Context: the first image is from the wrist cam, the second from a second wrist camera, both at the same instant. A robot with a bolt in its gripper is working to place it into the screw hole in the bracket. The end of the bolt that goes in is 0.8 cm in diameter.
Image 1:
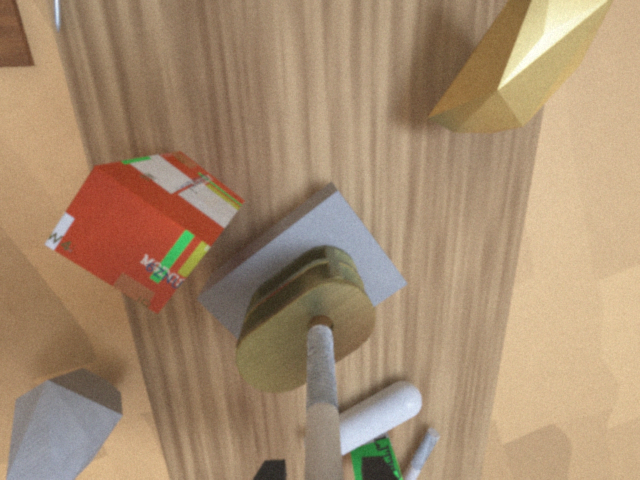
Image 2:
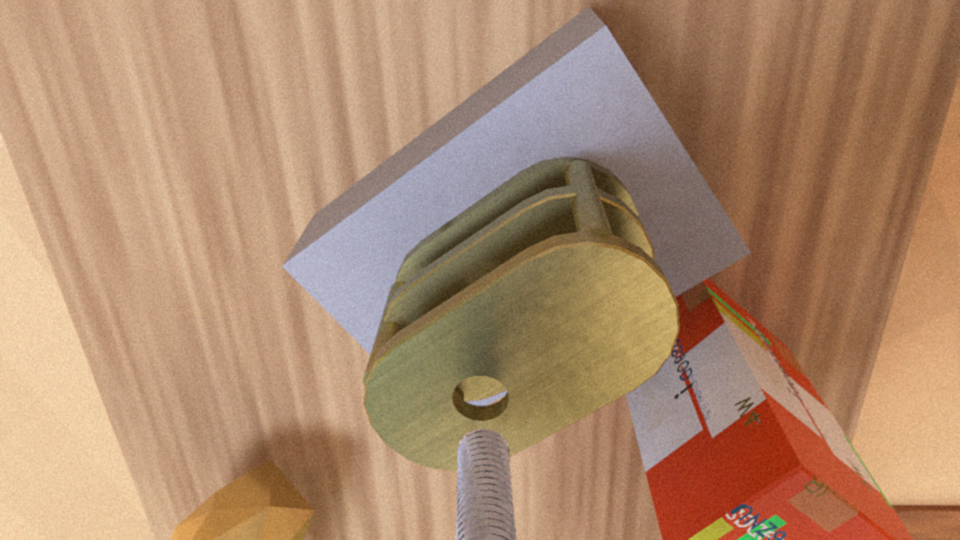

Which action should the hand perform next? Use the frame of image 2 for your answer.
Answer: Tilt the bolt's tail end 2.4° to the left and 4.7° further from the camera, pivoting on its tip. Move the bolt 0.8 mm to the left and 2.7 mm nearer to the camera. Then push it straight in.
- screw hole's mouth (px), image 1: (320, 326)
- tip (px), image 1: (320, 334)
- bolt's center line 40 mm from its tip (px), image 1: (323, 461)
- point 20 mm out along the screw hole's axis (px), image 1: (324, 365)
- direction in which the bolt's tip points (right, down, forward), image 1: [-0.01, -0.40, 0.92]
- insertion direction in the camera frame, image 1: [-0.06, -0.32, 0.95]
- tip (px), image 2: (483, 448)
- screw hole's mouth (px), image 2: (480, 398)
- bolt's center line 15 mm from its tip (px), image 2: (485, 520)
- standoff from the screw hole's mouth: 8.6 mm
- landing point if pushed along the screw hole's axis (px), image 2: (484, 411)
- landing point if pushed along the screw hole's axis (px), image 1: (318, 319)
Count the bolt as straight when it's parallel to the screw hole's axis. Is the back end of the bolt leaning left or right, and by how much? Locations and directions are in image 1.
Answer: Left, 3.0°
